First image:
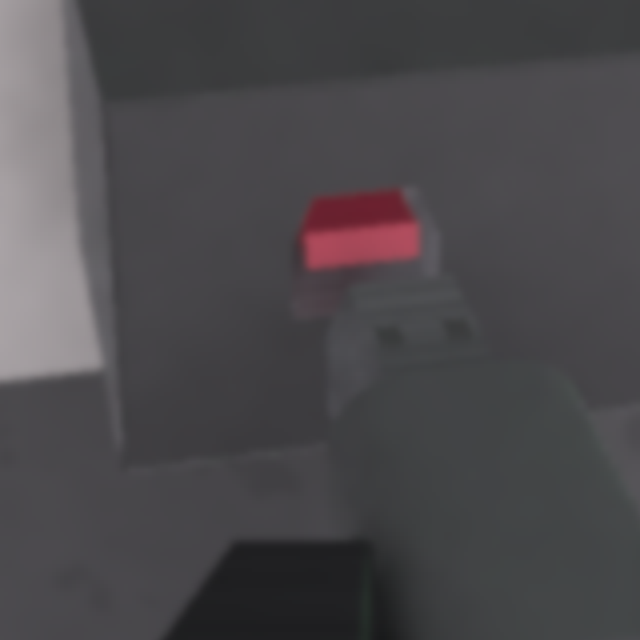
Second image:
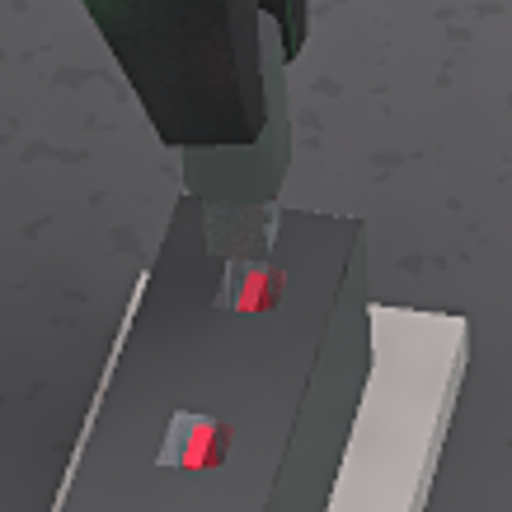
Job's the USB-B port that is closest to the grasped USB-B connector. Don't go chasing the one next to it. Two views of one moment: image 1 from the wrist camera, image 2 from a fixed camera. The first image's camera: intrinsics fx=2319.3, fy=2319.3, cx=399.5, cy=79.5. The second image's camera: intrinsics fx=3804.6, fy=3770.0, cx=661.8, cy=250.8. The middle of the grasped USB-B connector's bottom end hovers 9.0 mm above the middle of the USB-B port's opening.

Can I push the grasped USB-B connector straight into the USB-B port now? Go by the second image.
Yes. It's lined up and straight, so guide it straight in.
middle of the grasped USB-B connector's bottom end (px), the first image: (399, 337)
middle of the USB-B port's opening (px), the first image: (365, 252)
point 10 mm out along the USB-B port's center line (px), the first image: (403, 343)
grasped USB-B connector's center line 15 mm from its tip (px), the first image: (468, 498)
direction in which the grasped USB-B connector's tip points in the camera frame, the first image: [-0.22, -0.42, 0.88]
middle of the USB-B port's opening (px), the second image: (251, 287)
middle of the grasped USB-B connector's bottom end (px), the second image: (245, 237)
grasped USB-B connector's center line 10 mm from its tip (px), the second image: (239, 180)
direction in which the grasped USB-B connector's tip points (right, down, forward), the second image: [-0.01, 0.68, 0.73]
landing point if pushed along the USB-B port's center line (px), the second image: (250, 287)
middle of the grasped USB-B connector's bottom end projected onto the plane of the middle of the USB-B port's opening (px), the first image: (365, 254)
